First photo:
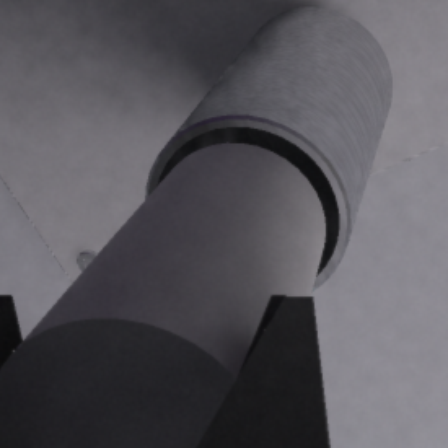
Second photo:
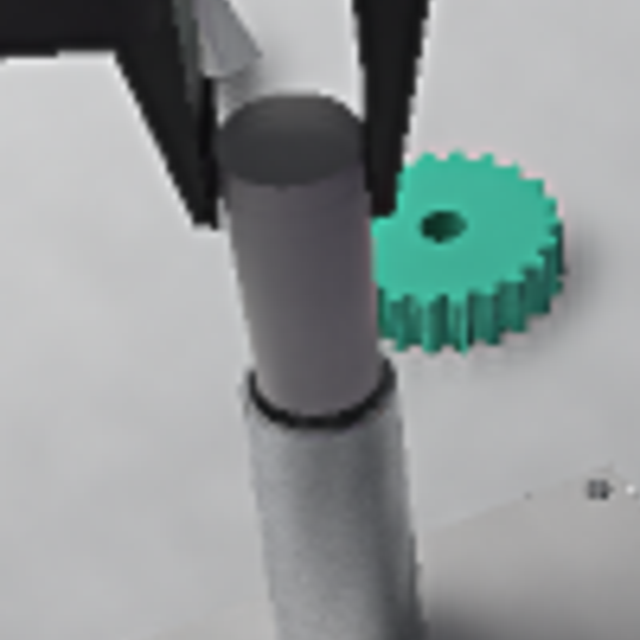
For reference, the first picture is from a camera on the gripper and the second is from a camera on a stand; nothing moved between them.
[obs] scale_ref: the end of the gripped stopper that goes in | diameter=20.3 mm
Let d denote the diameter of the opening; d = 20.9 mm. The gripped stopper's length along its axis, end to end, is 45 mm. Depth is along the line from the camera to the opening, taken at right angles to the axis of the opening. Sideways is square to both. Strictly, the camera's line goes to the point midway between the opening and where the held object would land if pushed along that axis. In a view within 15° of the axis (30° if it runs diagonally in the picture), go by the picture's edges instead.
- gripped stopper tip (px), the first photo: (242, 223)
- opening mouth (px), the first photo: (247, 216)
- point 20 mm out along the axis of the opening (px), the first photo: (208, 291)
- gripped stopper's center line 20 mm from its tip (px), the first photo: (200, 301)
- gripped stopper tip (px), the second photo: (318, 372)
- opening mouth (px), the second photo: (318, 383)
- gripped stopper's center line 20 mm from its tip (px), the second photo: (306, 271)
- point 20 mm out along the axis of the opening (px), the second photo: (306, 283)
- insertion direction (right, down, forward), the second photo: [0.00, 0.73, 0.69]
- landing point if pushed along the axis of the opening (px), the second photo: (320, 383)
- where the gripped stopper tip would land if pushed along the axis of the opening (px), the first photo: (245, 216)
